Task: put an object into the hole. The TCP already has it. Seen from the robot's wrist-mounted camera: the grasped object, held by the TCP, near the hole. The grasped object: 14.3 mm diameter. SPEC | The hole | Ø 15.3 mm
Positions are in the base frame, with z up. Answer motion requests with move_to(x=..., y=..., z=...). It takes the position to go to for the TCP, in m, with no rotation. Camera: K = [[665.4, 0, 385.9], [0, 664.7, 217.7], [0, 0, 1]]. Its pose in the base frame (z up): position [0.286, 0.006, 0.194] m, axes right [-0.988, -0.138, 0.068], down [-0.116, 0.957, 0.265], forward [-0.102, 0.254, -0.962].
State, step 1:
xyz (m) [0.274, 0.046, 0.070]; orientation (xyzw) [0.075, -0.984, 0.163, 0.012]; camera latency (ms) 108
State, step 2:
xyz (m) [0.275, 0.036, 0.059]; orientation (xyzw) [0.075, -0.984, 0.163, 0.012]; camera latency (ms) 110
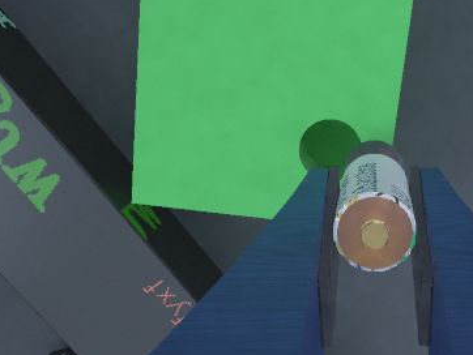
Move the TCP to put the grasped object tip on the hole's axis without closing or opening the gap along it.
move_to(x=0.286, y=0.033, z=0.059)

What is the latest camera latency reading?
110 ms

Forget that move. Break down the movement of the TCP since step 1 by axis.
[0.001, -0.010, -0.011]

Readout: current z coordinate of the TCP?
0.059
